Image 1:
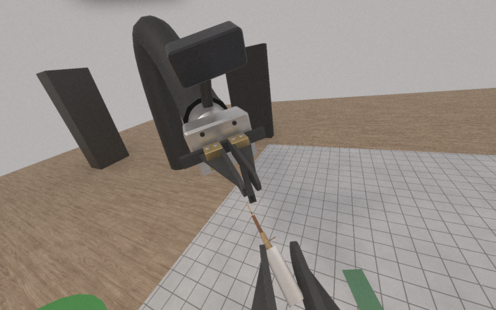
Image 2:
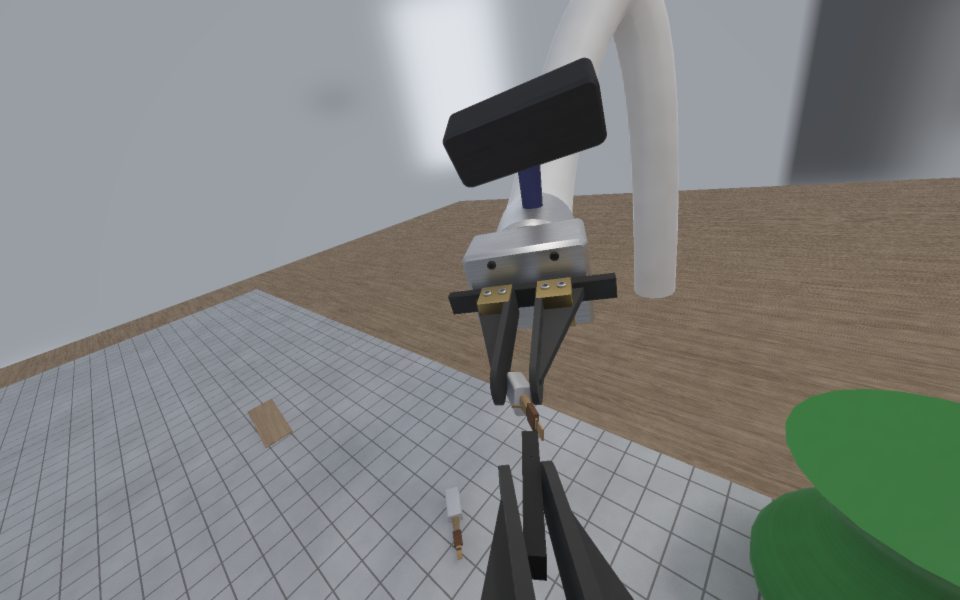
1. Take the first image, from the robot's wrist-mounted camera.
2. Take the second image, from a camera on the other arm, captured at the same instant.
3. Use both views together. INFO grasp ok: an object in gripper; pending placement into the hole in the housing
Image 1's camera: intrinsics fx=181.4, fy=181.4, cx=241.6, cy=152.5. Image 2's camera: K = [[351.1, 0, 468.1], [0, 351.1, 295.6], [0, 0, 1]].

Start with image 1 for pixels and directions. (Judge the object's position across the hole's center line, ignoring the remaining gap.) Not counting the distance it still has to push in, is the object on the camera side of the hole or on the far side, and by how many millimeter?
On the far side, 0.9 mm.
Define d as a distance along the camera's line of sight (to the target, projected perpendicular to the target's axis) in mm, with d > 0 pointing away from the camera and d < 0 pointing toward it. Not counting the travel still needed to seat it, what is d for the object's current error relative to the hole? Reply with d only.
0.9
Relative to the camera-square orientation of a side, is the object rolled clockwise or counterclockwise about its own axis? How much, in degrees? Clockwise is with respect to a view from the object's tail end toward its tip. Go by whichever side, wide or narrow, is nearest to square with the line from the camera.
Hard to tell from this view: probably between 38.0° clockwise and 16.0° counterclockwise. A closer look or another angle would help.
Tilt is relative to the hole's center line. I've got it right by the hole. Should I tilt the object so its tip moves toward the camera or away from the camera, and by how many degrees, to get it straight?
Tip away from the camera, 18.5°
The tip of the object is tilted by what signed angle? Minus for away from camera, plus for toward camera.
+18.5°
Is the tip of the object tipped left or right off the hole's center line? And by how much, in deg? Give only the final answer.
10.8° left
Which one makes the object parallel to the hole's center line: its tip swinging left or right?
Right
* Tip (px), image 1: [247, 205]
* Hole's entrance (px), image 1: [252, 198]
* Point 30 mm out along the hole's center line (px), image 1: [265, 241]
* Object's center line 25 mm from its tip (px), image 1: [267, 244]
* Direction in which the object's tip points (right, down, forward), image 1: [-0.40, -0.64, 0.66]
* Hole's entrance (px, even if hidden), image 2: [529, 440]
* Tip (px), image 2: [542, 435]
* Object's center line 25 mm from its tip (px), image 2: [526, 405]
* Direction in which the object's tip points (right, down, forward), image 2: [0.03, 0.05, -1.00]
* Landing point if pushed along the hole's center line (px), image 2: [543, 442]
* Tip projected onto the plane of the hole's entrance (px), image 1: [246, 201]
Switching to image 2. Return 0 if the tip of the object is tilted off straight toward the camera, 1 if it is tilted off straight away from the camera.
0
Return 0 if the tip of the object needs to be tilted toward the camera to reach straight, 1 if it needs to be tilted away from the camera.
1
